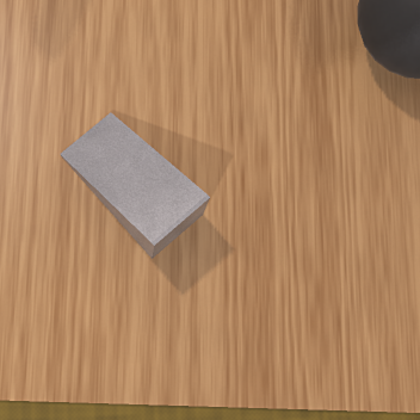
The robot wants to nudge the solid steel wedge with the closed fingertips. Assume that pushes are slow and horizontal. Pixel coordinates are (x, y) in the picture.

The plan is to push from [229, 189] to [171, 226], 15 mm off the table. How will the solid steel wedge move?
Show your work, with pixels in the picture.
In the picture, it goes mostly left.
The center of mass is at [144, 193].
The push's line passes below the center of mass.
Pushing left, below the center of mass, turns it clockwise.
Answer: It slides, and turns clockwise by about 30° (seen from above).
